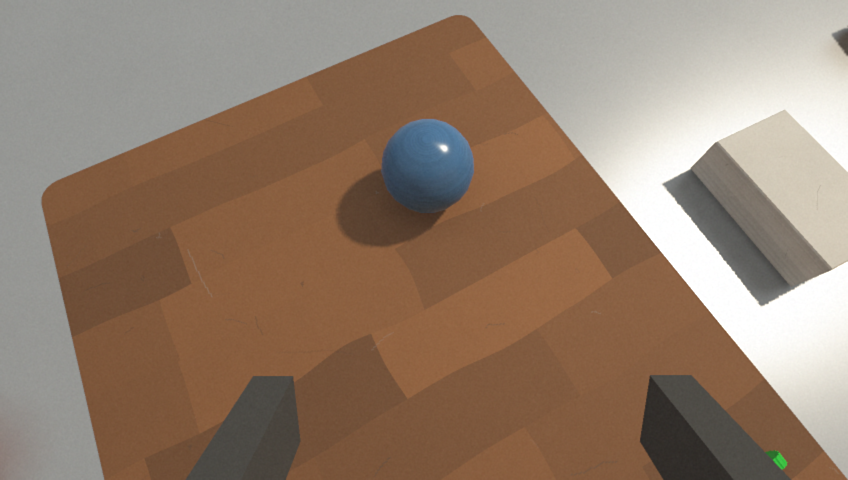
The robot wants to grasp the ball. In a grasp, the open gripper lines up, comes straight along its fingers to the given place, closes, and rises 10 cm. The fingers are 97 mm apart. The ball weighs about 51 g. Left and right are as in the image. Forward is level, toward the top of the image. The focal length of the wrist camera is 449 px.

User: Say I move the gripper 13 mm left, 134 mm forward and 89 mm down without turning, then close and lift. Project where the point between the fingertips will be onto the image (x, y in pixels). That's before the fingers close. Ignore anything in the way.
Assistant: (426, 169)

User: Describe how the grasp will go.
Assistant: It's held firmly, and lifts cleanly.
